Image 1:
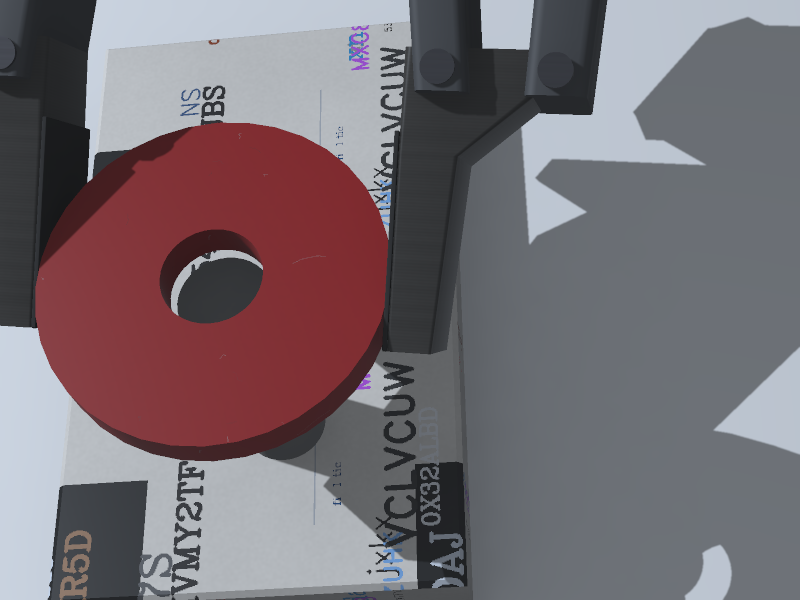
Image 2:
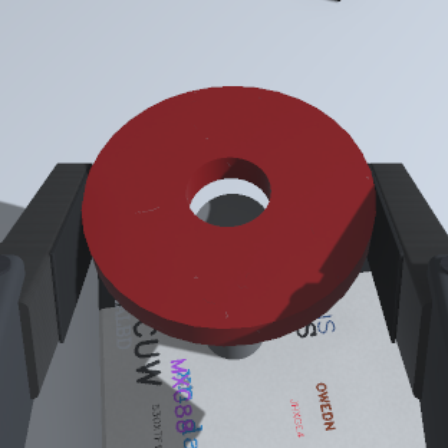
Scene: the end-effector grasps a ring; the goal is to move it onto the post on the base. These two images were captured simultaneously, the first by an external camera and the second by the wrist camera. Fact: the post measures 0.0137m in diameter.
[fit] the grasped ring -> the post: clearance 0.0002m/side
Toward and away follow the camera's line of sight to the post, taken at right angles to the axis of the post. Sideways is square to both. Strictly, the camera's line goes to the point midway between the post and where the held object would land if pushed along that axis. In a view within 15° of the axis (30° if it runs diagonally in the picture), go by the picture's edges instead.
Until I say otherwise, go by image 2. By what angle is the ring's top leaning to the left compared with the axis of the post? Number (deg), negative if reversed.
1

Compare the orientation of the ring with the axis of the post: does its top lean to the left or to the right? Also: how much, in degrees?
left, 1 degree

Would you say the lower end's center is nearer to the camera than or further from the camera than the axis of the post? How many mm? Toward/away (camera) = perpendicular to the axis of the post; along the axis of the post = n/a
further, 1.0 mm

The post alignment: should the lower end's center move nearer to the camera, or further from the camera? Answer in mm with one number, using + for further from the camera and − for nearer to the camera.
-1.0

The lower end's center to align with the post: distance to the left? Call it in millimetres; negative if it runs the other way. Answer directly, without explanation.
-0.4

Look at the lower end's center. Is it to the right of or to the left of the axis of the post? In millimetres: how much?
left, 0.4 mm

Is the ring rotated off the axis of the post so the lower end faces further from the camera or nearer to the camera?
nearer

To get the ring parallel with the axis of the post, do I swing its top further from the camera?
no

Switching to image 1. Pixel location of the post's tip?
(224, 300)

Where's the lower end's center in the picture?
(220, 295)

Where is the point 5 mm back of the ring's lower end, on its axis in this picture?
(212, 279)

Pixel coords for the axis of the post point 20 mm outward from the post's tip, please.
(188, 226)

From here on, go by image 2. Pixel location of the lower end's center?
(229, 211)

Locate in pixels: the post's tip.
(232, 226)

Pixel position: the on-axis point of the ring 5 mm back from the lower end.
(228, 194)

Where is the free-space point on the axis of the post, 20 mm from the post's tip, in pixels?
(231, 159)

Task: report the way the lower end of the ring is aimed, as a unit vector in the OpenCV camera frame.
[0.03, 0.68, 0.73]

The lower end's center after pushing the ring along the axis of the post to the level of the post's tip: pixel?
(230, 221)

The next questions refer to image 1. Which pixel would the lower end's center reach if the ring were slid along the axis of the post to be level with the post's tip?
(226, 306)
